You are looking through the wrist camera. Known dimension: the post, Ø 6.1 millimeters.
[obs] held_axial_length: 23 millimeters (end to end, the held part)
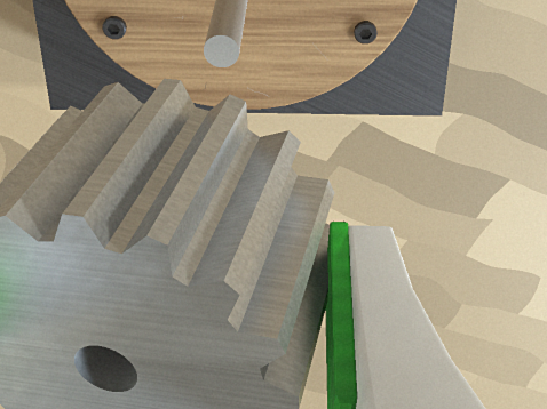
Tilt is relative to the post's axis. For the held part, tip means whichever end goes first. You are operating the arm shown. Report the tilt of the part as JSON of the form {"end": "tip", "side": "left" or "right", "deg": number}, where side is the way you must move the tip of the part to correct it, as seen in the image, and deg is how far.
{"end": "tip", "side": "left", "deg": 12}
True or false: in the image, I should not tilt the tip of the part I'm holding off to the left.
False
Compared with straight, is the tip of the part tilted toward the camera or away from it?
The tip is tilted 5° toward the camera.
